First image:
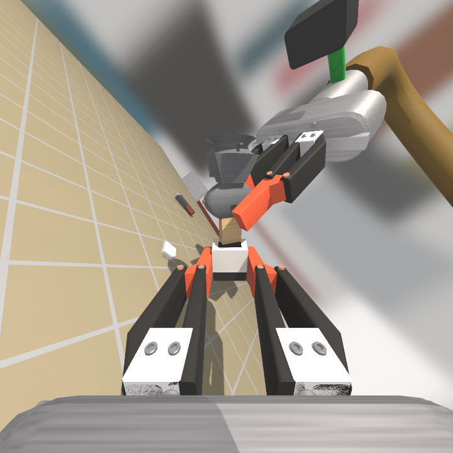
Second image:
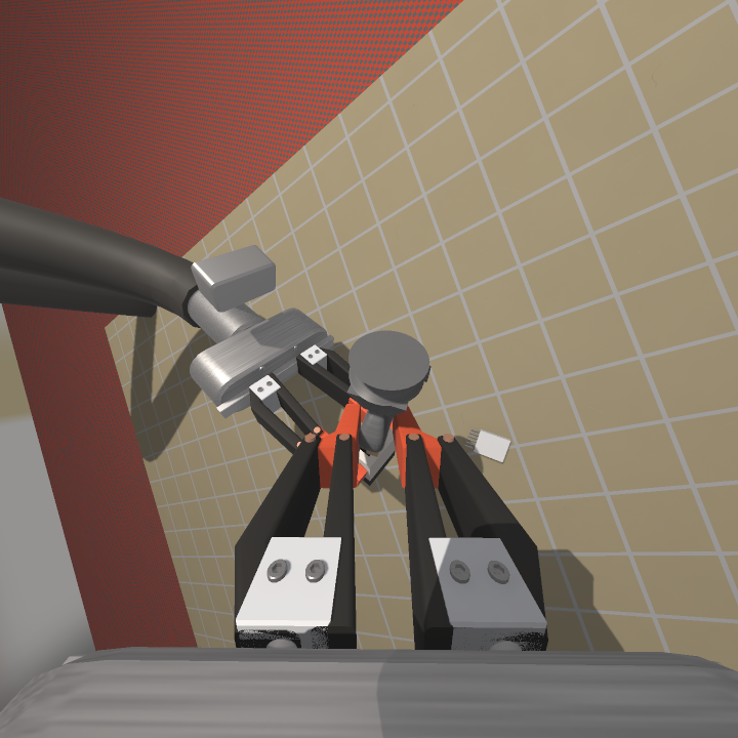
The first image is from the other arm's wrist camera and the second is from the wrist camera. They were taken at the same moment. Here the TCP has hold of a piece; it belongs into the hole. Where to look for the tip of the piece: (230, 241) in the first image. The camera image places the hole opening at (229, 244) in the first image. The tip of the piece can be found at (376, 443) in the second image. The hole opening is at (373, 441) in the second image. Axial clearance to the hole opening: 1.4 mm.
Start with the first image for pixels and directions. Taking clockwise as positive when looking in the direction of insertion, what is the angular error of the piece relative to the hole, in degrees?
-22°
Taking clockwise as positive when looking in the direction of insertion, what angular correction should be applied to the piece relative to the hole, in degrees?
22°
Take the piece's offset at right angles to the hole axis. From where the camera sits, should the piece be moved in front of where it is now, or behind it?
in front
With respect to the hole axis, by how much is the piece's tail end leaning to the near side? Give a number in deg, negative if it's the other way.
-3
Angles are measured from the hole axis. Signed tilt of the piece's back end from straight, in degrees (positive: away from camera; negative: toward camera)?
+3°
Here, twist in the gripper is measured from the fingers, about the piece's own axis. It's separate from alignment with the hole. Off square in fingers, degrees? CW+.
+18°
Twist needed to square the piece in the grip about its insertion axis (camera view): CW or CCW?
CCW
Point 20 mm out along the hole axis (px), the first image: (229, 224)
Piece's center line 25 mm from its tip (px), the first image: (230, 216)
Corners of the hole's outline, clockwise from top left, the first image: (218, 241), (240, 241), (241, 247), (218, 247)
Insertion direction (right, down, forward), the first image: [0.00, 0.91, 0.41]
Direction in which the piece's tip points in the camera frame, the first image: [0.00, 0.93, 0.36]
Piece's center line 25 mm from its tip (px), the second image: (378, 425)
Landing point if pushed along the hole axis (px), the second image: (376, 444)
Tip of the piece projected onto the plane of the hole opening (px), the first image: (230, 242)
